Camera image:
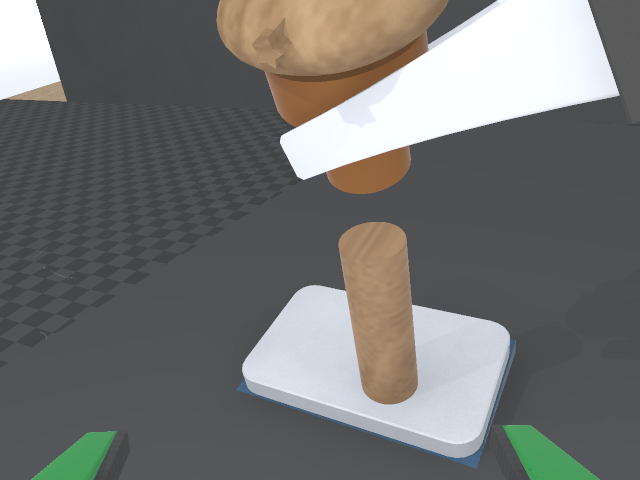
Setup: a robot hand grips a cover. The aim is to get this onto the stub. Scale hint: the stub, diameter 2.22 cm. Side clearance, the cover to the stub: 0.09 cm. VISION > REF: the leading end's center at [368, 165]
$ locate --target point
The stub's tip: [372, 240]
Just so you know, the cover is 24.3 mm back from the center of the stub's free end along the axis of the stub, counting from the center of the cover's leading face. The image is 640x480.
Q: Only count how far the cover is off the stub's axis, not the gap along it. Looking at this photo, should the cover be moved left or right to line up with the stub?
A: It should be moved left.

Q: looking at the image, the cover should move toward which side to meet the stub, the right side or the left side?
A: the left side

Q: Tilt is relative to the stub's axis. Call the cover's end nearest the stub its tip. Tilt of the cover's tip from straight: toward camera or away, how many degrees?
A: Away, 12°

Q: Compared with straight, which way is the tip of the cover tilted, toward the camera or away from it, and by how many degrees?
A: Away from the camera, 12°

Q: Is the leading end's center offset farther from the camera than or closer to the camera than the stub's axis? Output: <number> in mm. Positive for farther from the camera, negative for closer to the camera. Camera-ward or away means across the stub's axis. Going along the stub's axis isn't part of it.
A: 6

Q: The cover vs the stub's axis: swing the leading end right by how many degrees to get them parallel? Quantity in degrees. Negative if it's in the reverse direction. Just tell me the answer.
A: -4

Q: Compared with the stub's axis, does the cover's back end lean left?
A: yes
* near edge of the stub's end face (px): [374, 261]
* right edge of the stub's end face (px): [406, 236]
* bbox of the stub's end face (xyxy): [338, 221, 406, 261]
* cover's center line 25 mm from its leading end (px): [353, 97]
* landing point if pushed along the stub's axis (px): [375, 229]
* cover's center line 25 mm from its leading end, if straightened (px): [359, 87]
